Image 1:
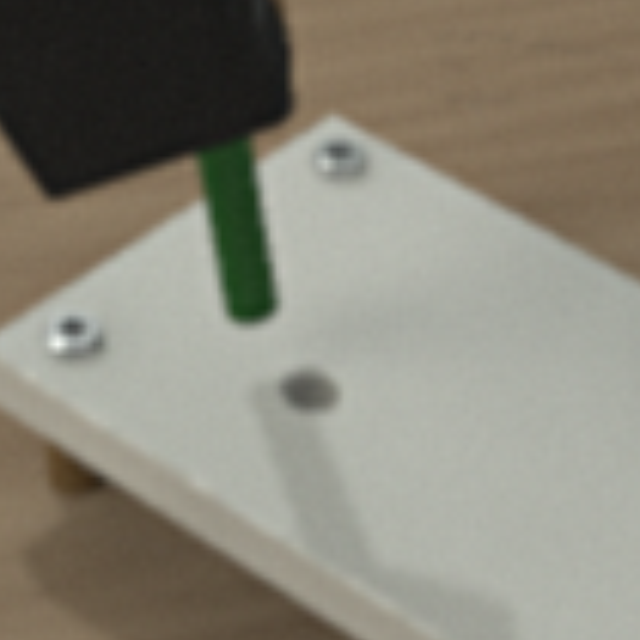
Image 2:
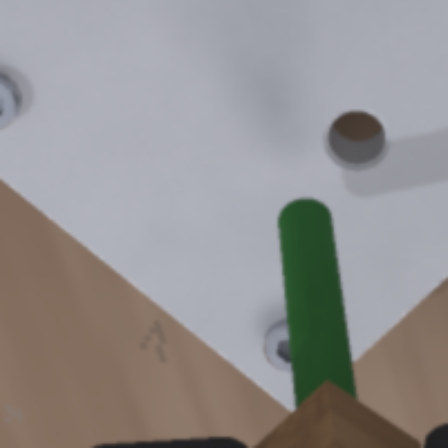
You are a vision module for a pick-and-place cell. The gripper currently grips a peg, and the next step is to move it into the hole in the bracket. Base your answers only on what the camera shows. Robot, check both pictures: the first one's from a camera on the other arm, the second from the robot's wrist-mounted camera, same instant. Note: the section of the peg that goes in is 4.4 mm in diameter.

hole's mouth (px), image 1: (313, 389)
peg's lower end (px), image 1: (251, 305)
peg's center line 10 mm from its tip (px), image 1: (236, 217)
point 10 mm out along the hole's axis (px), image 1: (318, 293)
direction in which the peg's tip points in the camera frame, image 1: [0.08, 0.65, 0.75]
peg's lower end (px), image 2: (305, 220)
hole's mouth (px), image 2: (356, 139)
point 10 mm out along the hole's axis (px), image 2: (353, 188)
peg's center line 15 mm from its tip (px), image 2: (317, 331)
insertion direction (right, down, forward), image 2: [0.03, -0.48, 0.88]
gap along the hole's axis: 5.3 mm
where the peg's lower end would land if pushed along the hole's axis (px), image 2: (308, 194)
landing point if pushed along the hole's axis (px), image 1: (250, 355)

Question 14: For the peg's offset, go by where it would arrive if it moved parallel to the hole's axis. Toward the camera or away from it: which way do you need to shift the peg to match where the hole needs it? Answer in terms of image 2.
Toward

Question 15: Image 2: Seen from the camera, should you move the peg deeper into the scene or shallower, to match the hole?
Shallower

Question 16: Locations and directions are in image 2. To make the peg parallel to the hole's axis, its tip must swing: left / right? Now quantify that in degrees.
7° right

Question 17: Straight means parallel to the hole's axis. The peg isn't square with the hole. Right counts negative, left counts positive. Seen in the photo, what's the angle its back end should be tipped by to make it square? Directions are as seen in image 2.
7°

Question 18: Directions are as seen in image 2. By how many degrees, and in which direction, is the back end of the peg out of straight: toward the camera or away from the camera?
8°, away from the camera

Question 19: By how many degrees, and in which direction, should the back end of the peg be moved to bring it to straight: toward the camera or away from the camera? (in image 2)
8°, toward the camera

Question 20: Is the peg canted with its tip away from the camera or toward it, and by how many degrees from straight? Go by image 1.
Tip away from the camera, 7°

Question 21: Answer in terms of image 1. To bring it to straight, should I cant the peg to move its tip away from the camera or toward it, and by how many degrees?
Tip toward the camera, 7°
